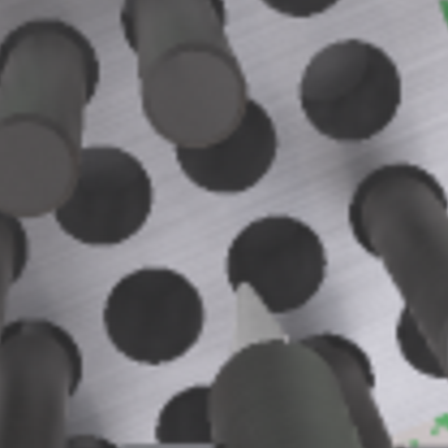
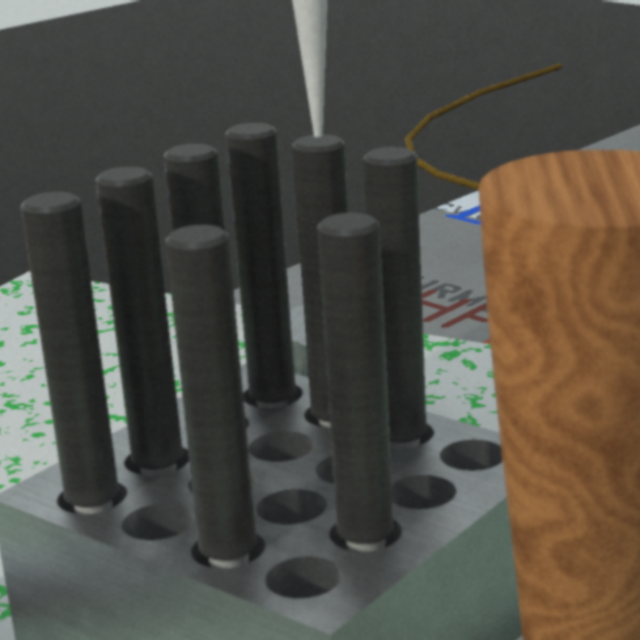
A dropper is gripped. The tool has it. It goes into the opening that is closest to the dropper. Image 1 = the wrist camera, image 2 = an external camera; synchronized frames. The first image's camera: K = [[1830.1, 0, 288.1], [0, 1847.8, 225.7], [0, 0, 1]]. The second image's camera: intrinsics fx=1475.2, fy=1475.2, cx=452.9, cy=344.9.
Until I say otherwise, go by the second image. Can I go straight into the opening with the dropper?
Yes. It's lined up and straight, so guide it straight in.
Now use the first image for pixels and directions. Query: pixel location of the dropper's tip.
[244, 290]
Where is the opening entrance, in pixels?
[226, 143]
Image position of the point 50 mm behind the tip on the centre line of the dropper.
[283, 439]
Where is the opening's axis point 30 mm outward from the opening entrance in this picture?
[238, 183]
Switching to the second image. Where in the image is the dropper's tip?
[318, 135]
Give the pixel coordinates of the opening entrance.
[349, 468]
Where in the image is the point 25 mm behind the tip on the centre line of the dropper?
[311, 23]
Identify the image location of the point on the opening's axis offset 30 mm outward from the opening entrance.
[342, 356]
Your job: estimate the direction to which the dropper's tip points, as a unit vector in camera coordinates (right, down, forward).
[0.02, 0.91, 0.41]
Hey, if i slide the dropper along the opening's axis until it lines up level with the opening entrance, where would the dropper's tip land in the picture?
[339, 464]
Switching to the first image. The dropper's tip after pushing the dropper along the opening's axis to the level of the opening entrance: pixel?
[207, 151]
